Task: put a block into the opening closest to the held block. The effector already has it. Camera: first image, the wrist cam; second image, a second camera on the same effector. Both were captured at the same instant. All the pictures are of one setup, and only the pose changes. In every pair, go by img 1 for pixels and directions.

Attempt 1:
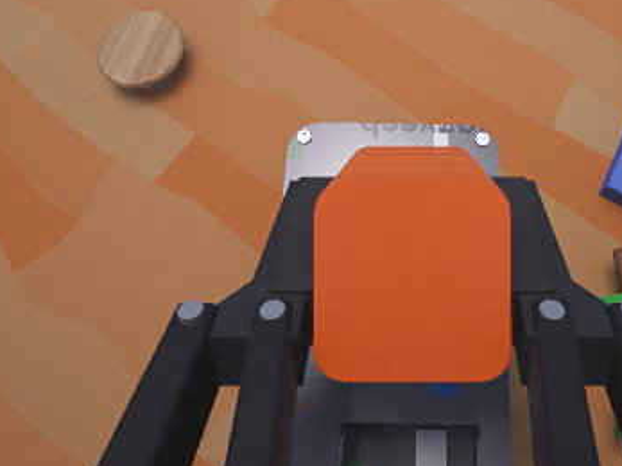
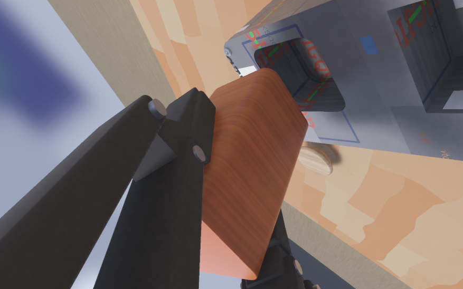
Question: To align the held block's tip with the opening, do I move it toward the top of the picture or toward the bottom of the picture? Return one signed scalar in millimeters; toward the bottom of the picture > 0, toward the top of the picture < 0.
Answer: 7.6

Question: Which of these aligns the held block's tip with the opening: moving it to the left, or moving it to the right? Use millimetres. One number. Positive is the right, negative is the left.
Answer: 0.1

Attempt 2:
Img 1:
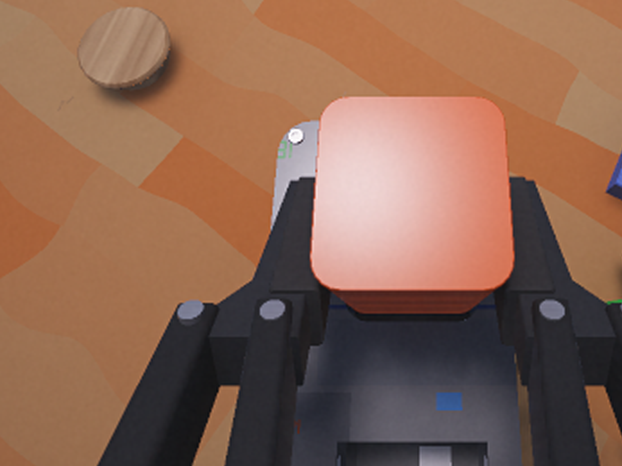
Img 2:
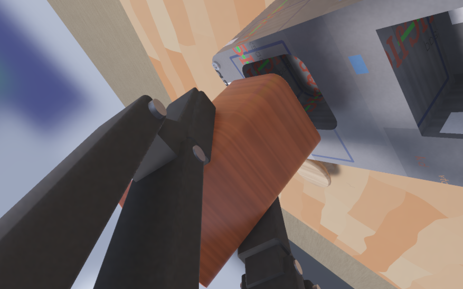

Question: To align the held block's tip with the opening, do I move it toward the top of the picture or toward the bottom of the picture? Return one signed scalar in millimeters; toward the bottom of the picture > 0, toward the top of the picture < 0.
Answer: 0.0

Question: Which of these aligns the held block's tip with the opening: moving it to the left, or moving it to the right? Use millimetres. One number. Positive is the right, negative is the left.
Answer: 0.0

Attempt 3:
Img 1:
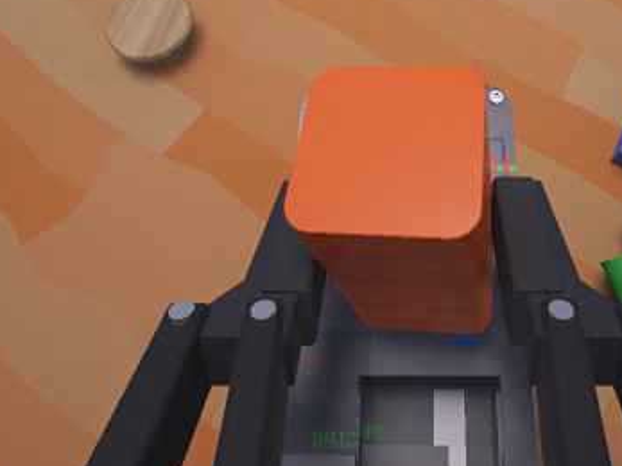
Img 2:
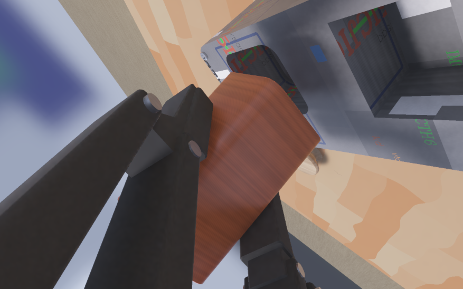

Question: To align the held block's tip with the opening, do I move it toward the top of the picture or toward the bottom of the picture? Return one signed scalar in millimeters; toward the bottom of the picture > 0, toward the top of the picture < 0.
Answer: -21.1

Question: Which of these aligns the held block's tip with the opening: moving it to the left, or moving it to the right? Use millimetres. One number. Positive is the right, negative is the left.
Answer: 0.7

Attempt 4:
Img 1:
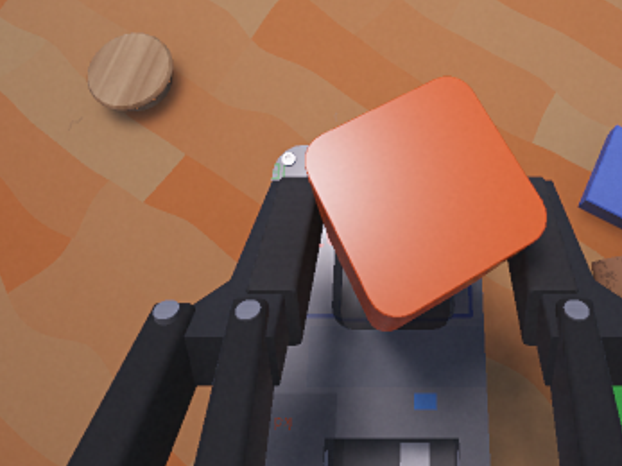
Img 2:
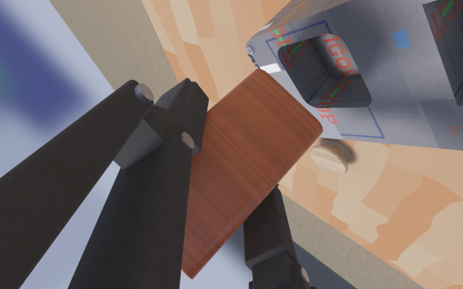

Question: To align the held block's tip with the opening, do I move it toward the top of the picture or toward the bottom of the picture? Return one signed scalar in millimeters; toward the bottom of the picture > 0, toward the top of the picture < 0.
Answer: 1.3

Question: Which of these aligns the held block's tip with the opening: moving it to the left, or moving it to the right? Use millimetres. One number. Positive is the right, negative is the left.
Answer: -3.9
